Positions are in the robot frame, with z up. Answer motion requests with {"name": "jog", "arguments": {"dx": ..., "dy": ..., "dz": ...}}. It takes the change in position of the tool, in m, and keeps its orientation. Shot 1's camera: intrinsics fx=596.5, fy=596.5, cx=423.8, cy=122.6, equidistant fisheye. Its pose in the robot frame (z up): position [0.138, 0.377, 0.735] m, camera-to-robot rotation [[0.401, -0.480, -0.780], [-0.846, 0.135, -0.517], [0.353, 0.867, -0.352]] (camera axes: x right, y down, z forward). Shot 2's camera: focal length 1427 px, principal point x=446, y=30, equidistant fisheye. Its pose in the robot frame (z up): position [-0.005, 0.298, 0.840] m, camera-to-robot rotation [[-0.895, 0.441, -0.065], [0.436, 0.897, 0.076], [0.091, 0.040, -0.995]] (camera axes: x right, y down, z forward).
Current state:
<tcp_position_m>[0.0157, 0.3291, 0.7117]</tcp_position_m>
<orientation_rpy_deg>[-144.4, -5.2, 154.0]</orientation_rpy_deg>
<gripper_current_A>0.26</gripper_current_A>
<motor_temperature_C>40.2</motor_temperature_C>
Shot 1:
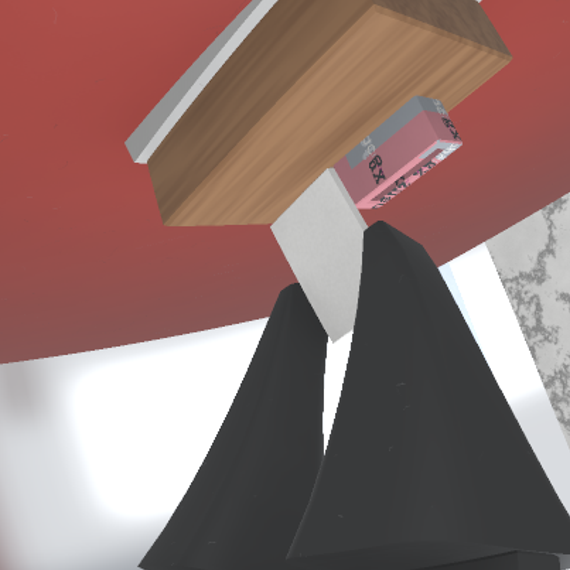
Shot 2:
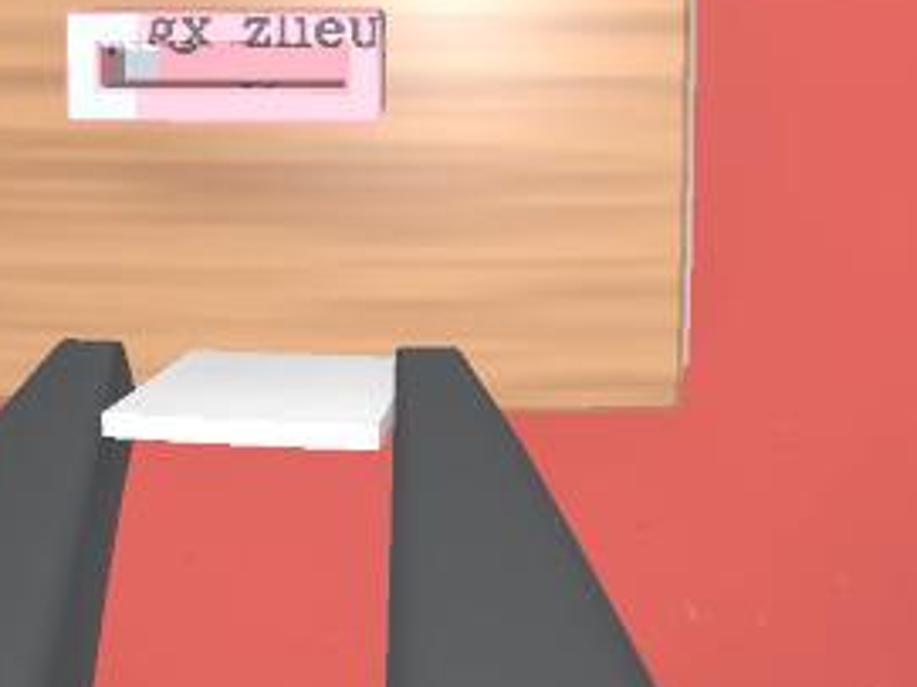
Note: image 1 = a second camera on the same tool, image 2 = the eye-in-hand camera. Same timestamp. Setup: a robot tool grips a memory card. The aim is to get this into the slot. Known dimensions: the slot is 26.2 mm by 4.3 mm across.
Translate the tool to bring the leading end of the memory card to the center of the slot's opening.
{"name": "jog", "arguments": {"dx": -0.0063, "dy": -0.0319, "dz": -0.0019}}
